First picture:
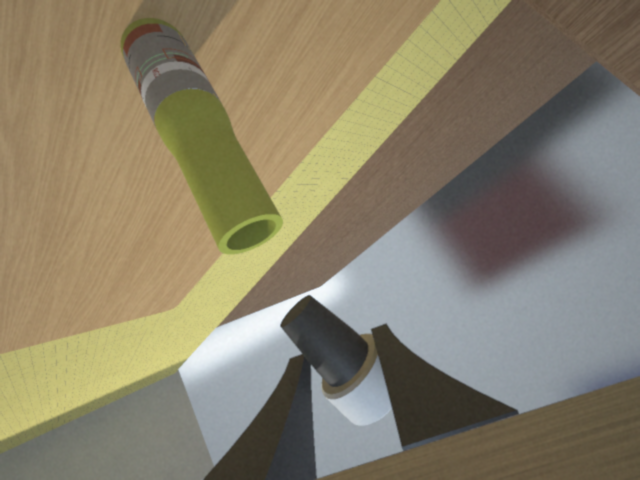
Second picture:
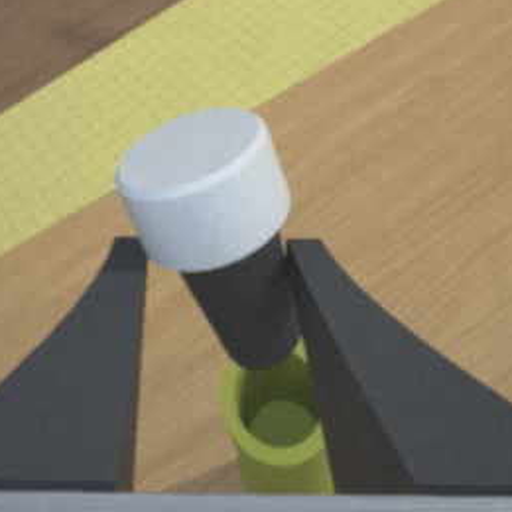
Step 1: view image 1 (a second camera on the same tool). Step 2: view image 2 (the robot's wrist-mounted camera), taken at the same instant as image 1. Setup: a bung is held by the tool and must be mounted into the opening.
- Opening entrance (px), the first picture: [252, 235]
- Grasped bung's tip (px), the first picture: [295, 310]
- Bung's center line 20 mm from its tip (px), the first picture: [337, 351]
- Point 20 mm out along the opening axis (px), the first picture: [277, 284]
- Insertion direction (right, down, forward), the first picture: [-0.49, -0.82, 0.29]
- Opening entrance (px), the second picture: [277, 395]
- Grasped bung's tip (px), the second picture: [262, 335]
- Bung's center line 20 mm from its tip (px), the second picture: [226, 244]
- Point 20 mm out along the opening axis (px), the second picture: [271, 362]
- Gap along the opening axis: 30 mm
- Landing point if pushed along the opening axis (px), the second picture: [272, 389]
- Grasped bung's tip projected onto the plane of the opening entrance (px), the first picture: [255, 234]
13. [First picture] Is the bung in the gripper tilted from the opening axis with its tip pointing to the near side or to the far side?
Near side
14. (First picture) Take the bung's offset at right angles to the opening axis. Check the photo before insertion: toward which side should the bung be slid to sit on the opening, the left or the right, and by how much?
The left, 1 mm
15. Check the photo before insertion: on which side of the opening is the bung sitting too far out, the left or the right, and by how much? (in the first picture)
The right, 1 mm
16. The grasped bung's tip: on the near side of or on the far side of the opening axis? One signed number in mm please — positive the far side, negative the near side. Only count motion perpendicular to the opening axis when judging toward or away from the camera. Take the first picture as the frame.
1
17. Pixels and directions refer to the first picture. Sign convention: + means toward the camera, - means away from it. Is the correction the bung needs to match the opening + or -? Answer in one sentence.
The correction is +.
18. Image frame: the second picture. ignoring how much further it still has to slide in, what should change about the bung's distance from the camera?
make it closer
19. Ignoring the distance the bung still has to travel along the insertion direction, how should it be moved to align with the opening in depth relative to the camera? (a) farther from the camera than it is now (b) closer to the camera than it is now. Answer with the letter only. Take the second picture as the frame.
b
